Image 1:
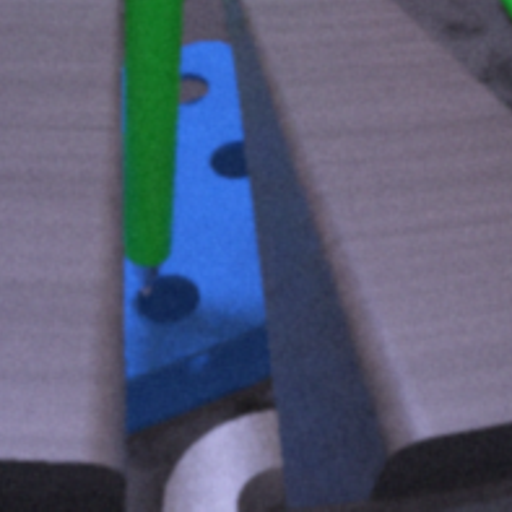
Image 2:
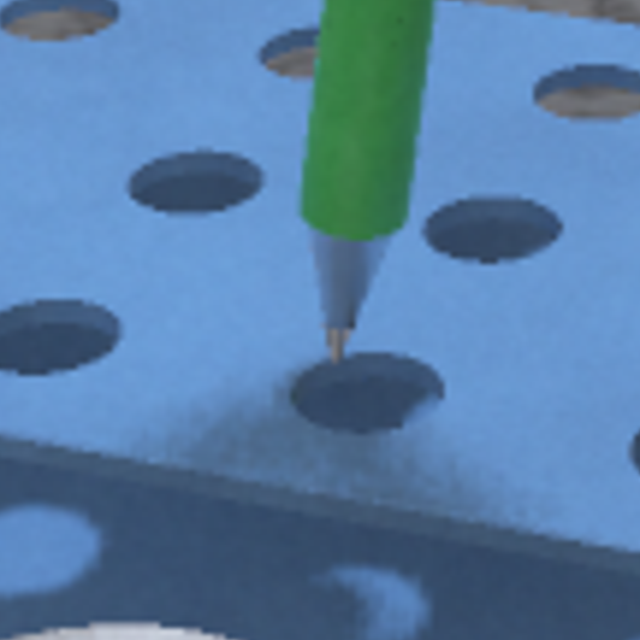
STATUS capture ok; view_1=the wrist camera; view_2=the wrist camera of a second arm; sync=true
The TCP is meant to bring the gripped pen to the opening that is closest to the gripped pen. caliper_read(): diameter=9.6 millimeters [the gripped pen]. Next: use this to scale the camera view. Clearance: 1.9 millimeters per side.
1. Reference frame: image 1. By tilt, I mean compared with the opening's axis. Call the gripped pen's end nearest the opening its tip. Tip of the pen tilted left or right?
Left
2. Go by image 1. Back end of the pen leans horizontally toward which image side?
Right
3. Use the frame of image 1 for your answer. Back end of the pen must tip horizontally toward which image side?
Left
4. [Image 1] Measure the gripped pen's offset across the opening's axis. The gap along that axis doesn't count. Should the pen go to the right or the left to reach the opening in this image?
The right
